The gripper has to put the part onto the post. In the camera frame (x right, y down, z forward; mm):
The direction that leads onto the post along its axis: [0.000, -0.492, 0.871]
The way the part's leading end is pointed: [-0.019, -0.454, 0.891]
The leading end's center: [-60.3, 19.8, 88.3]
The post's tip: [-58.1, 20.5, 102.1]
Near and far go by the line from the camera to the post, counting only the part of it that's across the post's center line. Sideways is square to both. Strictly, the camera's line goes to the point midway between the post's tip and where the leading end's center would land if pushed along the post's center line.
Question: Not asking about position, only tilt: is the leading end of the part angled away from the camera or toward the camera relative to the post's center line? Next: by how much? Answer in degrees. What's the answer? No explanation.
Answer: 3° away
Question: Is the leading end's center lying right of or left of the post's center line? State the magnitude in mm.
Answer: 6.6 mm left
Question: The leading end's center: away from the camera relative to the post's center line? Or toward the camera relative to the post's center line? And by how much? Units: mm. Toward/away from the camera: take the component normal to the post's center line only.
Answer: 4.0 mm toward
